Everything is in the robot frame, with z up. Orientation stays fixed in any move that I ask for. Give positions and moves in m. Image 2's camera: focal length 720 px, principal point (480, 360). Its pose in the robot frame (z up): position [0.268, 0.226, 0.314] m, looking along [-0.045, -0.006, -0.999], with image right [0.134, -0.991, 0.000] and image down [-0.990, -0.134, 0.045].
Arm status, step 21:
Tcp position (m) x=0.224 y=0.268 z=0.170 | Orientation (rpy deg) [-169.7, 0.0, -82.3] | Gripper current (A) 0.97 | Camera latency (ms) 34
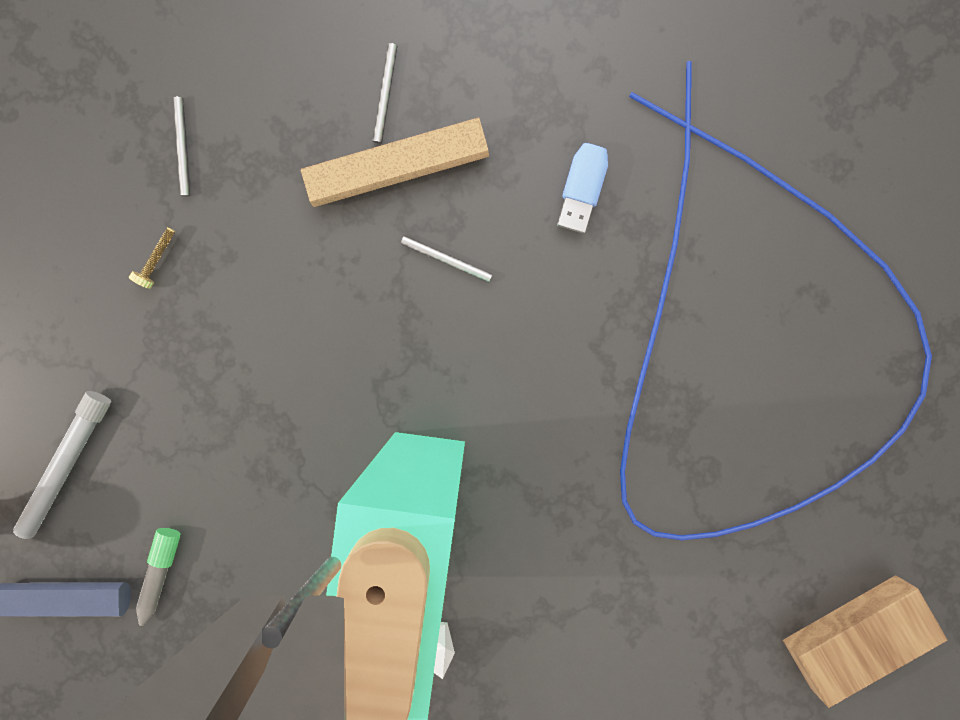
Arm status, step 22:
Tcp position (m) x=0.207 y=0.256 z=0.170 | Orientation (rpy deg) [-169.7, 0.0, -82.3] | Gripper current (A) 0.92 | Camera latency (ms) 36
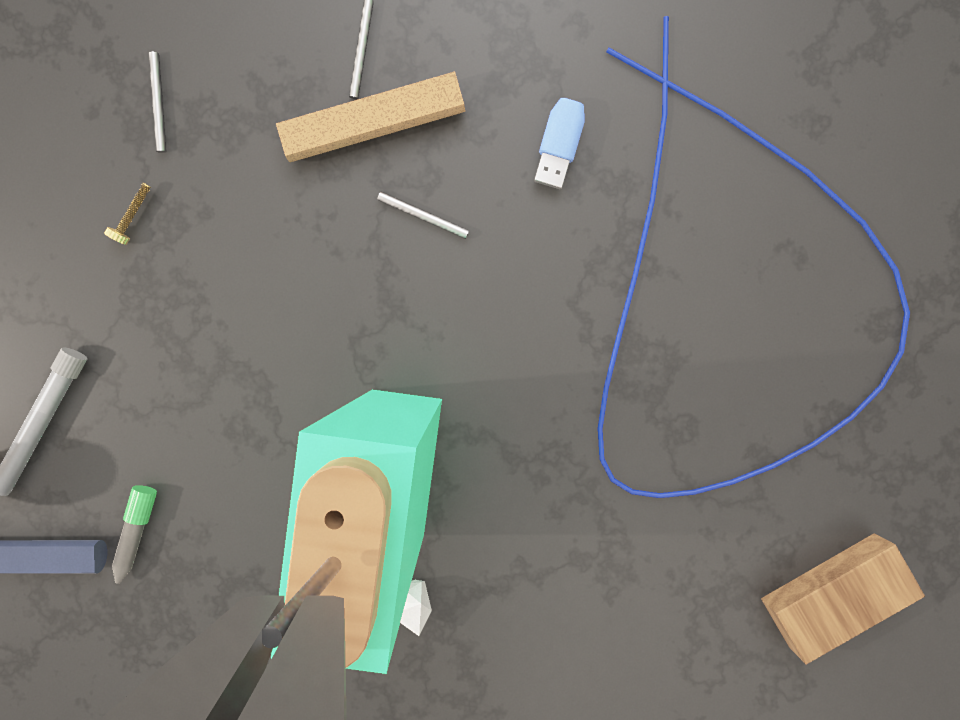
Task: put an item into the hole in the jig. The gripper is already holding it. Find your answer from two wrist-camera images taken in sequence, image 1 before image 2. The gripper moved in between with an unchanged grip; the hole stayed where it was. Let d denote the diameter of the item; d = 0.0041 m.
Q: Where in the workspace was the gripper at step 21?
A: x=0.224 y=0.268 z=0.170
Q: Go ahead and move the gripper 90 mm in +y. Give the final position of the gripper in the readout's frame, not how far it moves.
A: x=0.207 y=0.346 z=0.170
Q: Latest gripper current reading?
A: 0.92 A
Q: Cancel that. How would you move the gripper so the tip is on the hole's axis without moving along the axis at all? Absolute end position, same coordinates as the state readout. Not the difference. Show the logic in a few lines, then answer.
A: Now at x=0.207 y=0.256 z=0.170
Move by x=0.010 y=0.002 z=0.000
x: 0.207 + 0.010 = 0.217
y: 0.256 + 0.002 = 0.258
z: 0.170 + 0.000 = 0.170
=> x=0.217 y=0.258 z=0.170
